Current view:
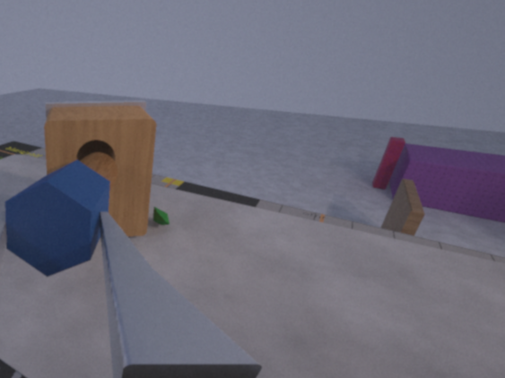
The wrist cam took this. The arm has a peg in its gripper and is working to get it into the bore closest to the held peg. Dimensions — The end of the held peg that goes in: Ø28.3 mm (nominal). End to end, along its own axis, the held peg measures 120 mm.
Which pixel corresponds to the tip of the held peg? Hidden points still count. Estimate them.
(98,171)
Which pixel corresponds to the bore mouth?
(95,158)
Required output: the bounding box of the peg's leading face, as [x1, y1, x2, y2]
[82, 154, 115, 187]
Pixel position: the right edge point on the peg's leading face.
(115,168)
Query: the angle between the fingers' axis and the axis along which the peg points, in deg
23
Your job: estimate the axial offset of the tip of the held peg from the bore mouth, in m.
0.0134
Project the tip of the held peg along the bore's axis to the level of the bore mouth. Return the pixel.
(97,164)
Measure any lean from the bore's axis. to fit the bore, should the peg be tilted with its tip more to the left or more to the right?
left
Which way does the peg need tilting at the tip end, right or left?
Left
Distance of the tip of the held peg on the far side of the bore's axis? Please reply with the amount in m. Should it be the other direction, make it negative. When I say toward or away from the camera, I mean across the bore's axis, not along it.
0.0051
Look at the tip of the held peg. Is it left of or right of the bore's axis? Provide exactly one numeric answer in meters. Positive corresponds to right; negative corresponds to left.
0.0004
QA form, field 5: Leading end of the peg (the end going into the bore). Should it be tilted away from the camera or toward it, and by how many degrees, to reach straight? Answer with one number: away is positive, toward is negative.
-13°
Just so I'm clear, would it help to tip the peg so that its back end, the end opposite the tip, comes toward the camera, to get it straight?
No
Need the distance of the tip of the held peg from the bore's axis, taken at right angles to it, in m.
0.0051
